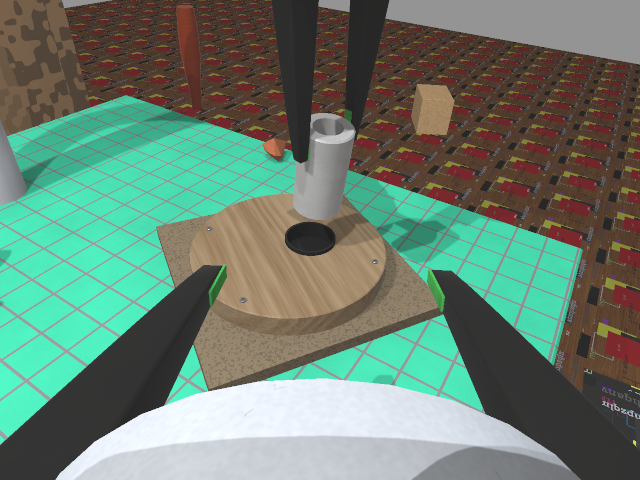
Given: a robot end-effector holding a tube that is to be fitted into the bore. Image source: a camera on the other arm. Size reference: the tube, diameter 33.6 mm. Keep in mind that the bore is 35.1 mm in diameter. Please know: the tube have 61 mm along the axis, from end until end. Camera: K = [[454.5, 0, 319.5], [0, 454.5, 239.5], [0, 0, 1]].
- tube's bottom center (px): (316, 203)
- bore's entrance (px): (310, 236)
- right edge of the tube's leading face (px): (340, 205)
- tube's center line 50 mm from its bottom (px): (325, 142)
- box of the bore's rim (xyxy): [286, 222, 333, 251]
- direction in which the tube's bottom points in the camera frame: [-0.12, 0.70, 0.71]
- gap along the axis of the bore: 33.9 mm
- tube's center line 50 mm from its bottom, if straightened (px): (320, 136)
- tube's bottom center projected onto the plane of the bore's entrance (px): (314, 241)
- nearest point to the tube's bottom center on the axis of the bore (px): (311, 198)

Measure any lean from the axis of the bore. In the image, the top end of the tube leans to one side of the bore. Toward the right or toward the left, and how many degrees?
Toward the right, 4.1°

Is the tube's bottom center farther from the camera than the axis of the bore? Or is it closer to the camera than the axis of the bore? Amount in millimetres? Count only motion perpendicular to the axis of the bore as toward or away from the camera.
closer, 6.2 mm

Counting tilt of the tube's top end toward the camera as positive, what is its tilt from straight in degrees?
7.4°

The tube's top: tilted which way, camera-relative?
Toward the camera.
